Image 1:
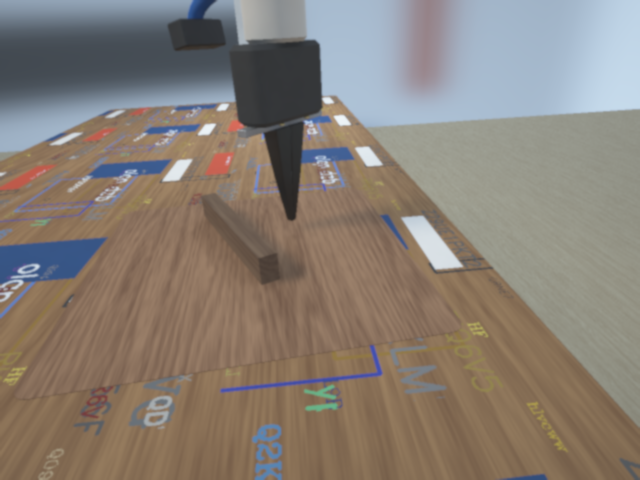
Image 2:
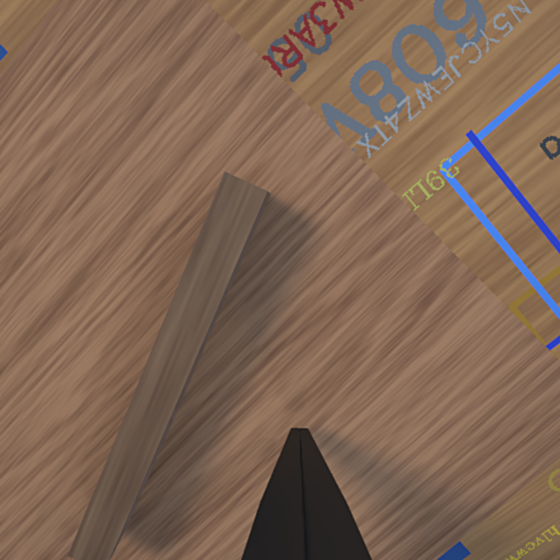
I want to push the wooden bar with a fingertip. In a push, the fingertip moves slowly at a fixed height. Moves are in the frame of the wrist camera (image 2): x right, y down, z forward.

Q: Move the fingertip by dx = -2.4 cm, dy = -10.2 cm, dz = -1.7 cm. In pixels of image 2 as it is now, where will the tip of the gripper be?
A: [236, 178]

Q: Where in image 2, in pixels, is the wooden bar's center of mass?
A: [168, 376]

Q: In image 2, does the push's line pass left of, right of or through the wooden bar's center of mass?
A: Right of it

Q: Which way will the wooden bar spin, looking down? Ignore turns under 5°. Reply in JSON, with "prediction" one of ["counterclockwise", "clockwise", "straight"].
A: {"prediction": "counterclockwise"}

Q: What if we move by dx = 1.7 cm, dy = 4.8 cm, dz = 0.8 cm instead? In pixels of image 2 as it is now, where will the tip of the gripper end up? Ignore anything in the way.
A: [336, 534]

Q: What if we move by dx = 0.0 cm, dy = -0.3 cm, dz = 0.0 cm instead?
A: [299, 425]
